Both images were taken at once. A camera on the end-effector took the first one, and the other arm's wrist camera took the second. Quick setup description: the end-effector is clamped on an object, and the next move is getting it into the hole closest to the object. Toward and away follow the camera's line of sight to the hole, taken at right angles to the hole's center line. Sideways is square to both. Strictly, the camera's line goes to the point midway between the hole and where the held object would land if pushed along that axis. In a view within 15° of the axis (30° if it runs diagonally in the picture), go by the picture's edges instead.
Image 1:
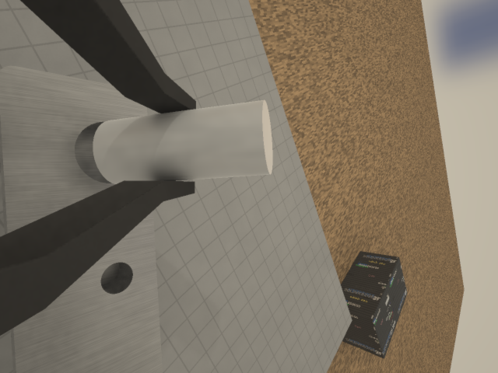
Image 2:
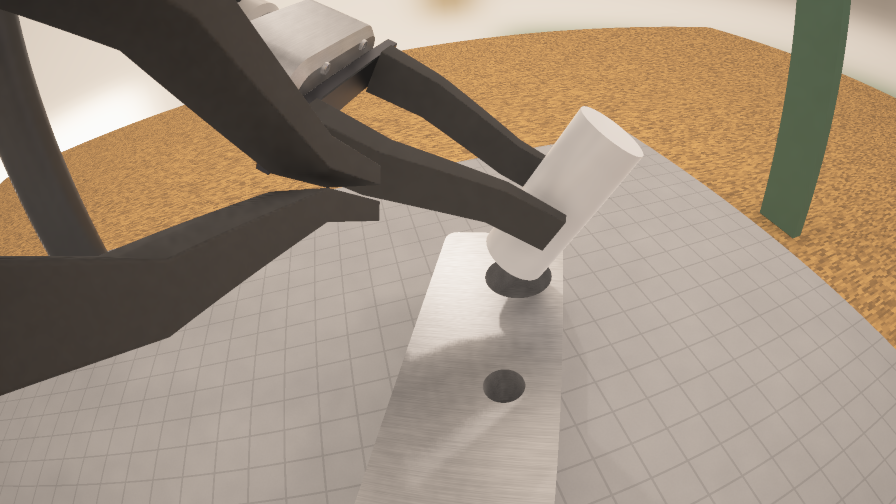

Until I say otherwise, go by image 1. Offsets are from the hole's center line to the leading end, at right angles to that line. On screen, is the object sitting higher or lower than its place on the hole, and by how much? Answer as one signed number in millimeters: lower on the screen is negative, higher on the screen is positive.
-1.2 mm
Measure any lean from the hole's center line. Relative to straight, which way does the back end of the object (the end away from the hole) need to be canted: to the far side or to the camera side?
Camera side
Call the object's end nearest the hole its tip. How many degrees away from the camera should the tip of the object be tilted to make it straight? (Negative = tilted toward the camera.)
32°
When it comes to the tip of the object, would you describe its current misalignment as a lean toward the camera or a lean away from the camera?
Toward
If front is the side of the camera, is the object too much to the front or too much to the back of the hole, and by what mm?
Too much to the front, 1.7 mm.
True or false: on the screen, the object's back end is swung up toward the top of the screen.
False
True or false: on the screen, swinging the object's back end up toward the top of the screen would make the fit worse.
False
